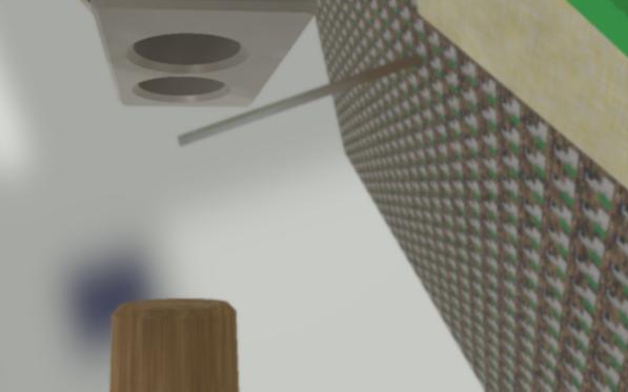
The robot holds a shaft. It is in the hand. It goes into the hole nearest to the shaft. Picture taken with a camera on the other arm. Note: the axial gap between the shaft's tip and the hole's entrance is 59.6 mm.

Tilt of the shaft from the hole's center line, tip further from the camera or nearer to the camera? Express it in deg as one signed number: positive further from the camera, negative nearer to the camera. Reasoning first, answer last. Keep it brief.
If it were straight, the shaft would be seen about 96° from end-on
It's seen about 95° from end-on
Its rear end leans 96 - 95 = 1° nearer to the camera, so its tip points further from the camera
=> 1

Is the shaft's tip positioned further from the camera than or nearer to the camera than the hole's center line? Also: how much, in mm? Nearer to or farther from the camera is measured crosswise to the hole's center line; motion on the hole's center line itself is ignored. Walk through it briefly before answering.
Tip at (174, 303), hole at (187, 55)
Gap along the axis ≈ 59.6 mm
Pushed straight in, it lands at (175, 48)
Its miss has a component of 6.6 px nearer to the camera
Scale that way ≈ 1.29 px/mm
Offset = 6.6 / 1.29 = 5.1 mm
=> Nearer, 5.1 mm

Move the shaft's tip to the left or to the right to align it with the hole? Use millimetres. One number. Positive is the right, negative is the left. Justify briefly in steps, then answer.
Tip at (174, 303), hole at (187, 55)
Gap along the axis ≈ 59.6 mm
Pushed straight in, it lands at (175, 48)
Its miss has a component of 11.5 px to the left
Scale that way ≈ 3.89 px/mm
Offset = 11.5 / 3.89 = 3.0 mm
=> 3.0

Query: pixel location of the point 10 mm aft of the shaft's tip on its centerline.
(174, 353)

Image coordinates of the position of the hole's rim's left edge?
(133, 55)

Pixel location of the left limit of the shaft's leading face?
(120, 304)

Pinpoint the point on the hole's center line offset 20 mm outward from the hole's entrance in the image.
(187, 130)
